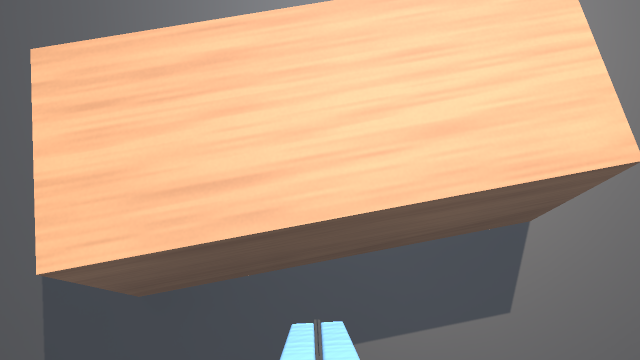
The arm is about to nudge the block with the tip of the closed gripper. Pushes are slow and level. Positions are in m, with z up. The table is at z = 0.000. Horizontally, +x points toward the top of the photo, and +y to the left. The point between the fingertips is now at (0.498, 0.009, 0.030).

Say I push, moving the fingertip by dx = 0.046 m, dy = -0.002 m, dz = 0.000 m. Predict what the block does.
It slides along with almost no turn.

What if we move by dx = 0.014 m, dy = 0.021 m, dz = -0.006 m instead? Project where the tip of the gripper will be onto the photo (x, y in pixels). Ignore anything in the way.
(237, 289)

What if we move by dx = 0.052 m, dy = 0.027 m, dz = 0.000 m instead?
(219, 144)

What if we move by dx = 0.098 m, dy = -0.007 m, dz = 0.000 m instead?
(342, 2)

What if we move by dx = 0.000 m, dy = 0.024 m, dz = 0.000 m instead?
(219, 344)
